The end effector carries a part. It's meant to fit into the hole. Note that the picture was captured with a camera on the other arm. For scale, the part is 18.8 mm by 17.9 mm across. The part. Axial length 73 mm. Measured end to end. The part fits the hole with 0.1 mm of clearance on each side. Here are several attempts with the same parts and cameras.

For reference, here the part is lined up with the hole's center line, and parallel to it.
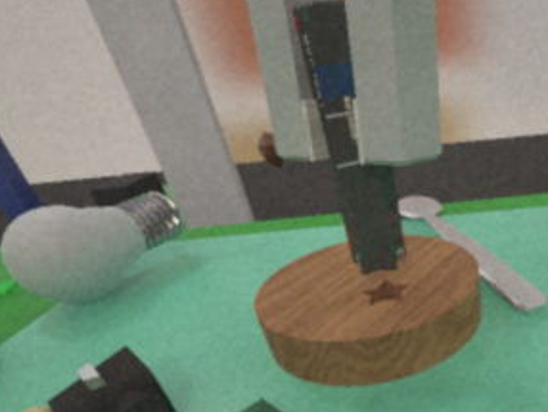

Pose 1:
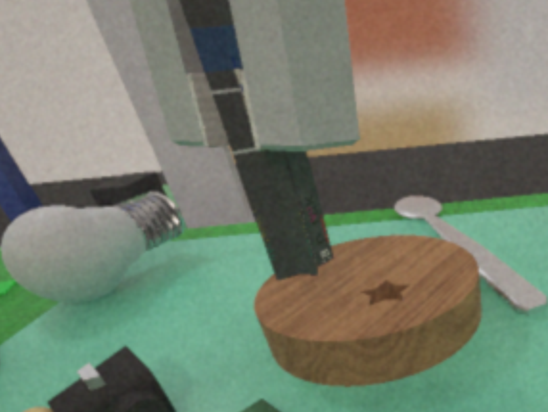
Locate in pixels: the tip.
(302, 268)
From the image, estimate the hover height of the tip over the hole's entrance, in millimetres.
20.1 mm
